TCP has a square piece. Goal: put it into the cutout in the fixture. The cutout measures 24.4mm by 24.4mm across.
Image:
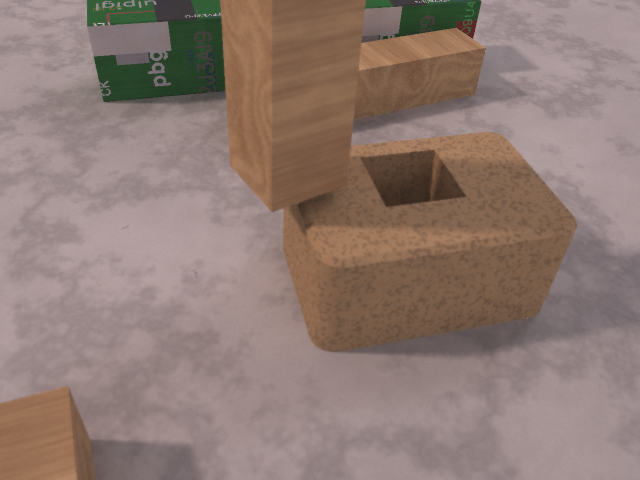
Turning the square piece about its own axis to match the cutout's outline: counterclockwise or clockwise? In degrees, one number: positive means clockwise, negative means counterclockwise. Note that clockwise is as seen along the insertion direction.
19

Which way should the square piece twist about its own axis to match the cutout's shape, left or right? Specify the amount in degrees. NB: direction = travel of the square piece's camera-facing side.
19° left

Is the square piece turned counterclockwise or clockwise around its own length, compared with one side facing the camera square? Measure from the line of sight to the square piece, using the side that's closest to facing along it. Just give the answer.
counterclockwise

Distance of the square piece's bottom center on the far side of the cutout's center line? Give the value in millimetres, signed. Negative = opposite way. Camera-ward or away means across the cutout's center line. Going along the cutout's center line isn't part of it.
-10.9

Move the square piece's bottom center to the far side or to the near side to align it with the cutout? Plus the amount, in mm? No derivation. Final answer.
10.9 mm to the far side

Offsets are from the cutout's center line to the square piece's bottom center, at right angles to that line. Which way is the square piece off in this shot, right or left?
It's off to the left.

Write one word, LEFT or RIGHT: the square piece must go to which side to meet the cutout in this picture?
RIGHT

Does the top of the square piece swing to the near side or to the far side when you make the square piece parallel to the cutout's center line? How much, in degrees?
0°

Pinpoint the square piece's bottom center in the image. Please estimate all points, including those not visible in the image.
x=287, y=178

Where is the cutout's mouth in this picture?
x=411, y=176

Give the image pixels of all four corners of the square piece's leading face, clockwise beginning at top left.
x=235, y=170, x=299, y=150, x=340, y=187, x=273, y=211

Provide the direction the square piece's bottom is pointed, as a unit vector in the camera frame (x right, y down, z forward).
[-0.05, 0.74, 0.67]

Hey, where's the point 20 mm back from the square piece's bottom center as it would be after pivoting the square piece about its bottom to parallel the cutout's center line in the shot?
x=288, y=116

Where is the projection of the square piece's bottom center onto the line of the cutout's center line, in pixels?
x=413, y=168

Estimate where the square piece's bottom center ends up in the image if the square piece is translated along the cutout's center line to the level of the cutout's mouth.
x=287, y=187

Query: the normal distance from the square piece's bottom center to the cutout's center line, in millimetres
37.0
